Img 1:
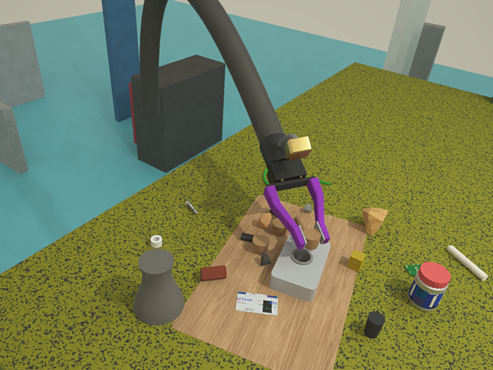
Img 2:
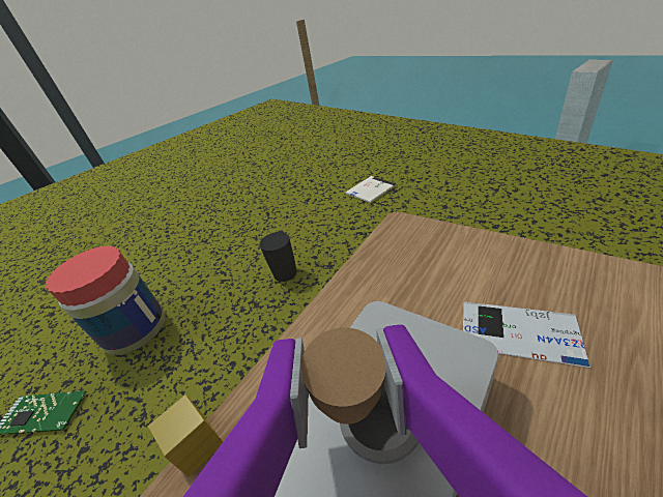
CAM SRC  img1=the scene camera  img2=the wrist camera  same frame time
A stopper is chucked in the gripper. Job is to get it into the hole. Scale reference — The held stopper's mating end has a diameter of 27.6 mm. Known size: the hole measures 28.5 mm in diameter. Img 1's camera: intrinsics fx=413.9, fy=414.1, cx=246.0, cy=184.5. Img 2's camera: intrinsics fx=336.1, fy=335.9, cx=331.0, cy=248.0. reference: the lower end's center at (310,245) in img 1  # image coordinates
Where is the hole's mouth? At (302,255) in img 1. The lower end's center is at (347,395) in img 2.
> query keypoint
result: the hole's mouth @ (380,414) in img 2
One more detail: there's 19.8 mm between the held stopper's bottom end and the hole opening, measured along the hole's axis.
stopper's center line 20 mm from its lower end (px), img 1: (311,236)
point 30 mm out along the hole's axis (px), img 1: (304,242)
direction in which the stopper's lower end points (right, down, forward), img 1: [0.01, 0.84, 0.54]
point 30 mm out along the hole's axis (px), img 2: (374,375)
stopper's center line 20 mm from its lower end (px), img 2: (343,369)
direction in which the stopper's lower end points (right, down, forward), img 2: [0.09, 0.75, 0.66]
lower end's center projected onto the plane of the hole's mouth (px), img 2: (353,419)
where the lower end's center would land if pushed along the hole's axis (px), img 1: (308,254)
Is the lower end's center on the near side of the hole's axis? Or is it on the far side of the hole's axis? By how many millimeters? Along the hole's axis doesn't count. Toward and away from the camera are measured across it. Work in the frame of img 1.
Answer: far side, 6.4 mm
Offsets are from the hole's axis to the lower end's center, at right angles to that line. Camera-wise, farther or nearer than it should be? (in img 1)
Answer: Farther
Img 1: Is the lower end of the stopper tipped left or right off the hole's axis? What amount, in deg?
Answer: right, 5 deg
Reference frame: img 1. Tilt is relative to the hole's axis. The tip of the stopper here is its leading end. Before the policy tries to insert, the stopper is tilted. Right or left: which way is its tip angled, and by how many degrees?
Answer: Right, 5 degrees
